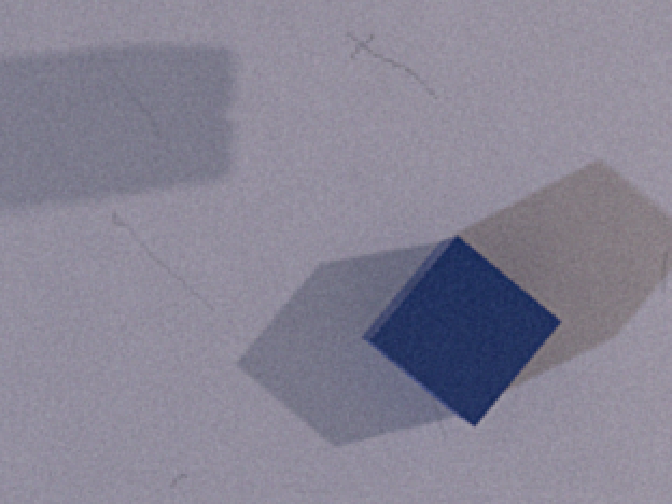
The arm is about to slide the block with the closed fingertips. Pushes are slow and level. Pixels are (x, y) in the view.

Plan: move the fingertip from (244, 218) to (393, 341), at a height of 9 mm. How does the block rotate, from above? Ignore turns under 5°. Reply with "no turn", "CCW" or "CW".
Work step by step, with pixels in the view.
In the view, it goes mostly right.
The center of mass is at (456, 329).
The push's line passes below the center of mass.
Pushing right, below the center of mass, turns it counterclockwise.
Answer: CCW
